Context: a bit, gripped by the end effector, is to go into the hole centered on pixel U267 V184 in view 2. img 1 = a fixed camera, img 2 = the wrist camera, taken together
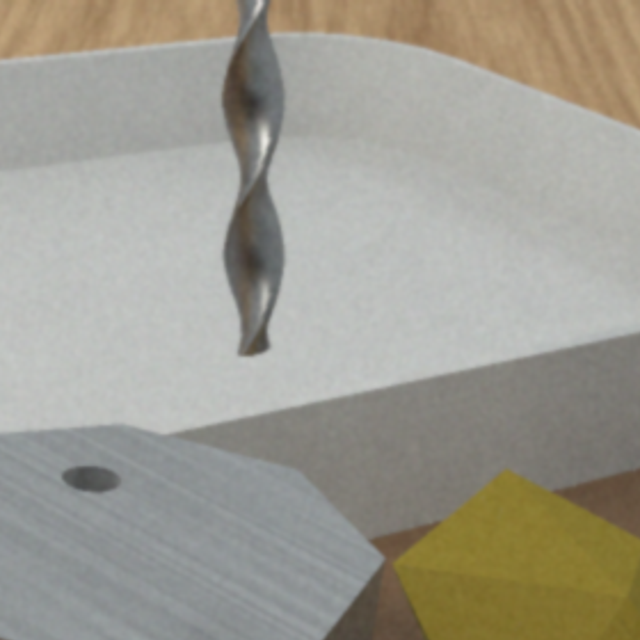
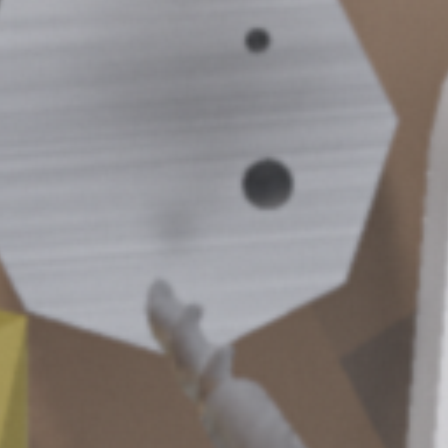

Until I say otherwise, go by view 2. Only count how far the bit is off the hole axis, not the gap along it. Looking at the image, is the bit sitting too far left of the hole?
Yes
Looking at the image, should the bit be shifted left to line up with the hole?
No
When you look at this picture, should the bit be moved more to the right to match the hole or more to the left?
right
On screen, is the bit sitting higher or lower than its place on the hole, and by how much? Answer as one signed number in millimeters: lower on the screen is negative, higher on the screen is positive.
-10 mm
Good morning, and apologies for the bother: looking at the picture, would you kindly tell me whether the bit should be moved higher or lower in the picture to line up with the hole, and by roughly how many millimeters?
Higher, by 10 mm
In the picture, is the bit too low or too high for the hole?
It's too low in the picture.
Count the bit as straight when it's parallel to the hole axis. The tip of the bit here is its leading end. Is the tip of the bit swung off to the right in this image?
No.
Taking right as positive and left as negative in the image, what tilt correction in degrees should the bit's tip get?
10°
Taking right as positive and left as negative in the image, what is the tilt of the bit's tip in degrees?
-10°
